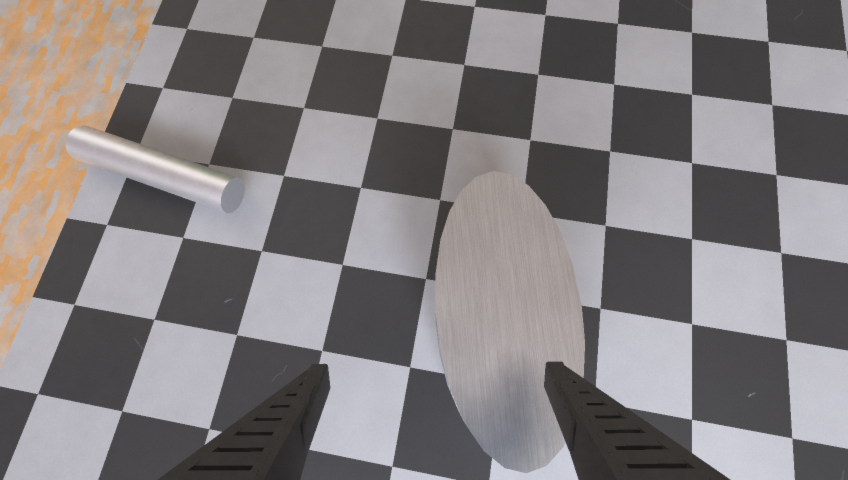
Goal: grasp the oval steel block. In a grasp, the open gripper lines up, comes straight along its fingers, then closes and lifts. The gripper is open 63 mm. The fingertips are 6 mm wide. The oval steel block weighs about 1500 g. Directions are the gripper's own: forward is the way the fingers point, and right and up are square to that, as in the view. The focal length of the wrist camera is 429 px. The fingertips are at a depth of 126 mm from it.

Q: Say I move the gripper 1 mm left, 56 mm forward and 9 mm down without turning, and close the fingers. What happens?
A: A finger hits the oval steel block on the way in.

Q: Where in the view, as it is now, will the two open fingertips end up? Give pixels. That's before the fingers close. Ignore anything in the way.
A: [359, 312] and [507, 310]

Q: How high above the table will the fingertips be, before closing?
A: 19 mm

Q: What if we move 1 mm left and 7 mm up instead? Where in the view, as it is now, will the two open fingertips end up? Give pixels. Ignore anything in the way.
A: [322, 356] and [540, 353]

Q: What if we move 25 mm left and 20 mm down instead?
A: [256, 430] and [459, 429]

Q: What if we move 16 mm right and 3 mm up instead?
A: [384, 365] and [602, 363]

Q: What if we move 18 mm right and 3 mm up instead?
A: [389, 365] and [607, 363]

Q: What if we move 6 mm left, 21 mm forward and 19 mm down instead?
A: [332, 386] and [509, 384]

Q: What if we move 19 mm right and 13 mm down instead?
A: [396, 411] and [605, 409]

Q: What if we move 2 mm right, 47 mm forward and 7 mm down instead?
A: [363, 320] and [519, 318]
